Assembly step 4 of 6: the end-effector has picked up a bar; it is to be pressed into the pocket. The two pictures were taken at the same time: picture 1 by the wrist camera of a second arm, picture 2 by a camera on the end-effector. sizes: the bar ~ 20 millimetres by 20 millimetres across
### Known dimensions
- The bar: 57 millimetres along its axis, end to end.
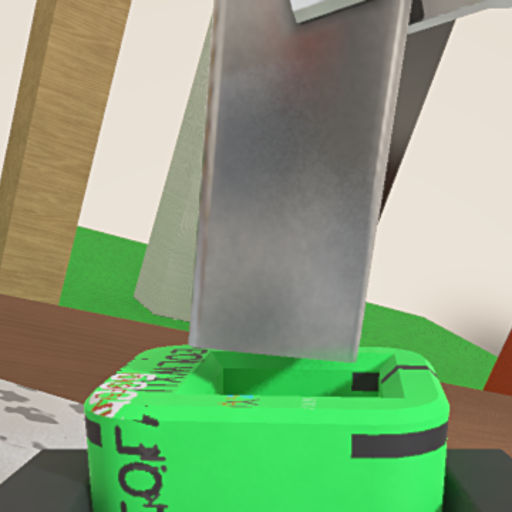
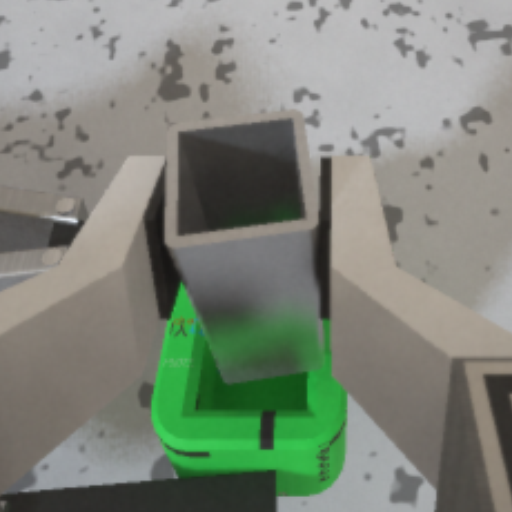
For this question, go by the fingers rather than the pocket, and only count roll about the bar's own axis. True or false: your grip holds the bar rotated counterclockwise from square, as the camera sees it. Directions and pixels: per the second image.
True
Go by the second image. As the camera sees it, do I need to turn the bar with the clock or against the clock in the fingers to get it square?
with
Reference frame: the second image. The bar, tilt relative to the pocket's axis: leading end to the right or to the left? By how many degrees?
right, 1.7 degrees
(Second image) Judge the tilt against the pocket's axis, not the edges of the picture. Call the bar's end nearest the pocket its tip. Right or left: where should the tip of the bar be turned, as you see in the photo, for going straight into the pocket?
left
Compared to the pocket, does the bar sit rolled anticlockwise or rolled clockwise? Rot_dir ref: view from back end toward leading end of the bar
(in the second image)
anticlockwise
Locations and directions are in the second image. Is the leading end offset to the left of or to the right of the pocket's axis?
right
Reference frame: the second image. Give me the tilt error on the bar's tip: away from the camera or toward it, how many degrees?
Away from the camera, 6.5°
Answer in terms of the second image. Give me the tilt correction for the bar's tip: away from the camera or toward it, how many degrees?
Toward the camera, 6.5°
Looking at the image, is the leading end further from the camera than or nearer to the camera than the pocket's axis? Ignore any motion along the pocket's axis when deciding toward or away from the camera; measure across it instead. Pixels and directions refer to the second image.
further
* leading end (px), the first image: (269, 338)
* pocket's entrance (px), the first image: (295, 371)
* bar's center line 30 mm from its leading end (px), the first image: (298, 74)
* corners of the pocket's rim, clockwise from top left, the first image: (222, 353), (380, 355), (386, 393), (194, 390)
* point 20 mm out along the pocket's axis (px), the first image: (296, 200)
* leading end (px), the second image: (270, 325)
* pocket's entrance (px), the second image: (254, 350)
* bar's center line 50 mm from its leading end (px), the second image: (244, 198)
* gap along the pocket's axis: 3.5 mm
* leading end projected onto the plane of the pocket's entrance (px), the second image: (271, 333)
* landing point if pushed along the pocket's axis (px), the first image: (269, 366)
